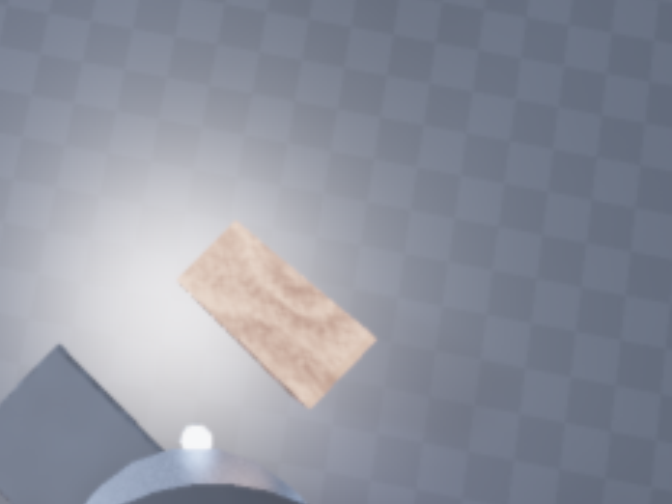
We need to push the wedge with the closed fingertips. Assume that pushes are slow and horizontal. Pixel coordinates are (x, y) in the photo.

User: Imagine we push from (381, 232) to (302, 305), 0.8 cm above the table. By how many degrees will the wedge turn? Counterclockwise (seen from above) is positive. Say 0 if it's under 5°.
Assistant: 0
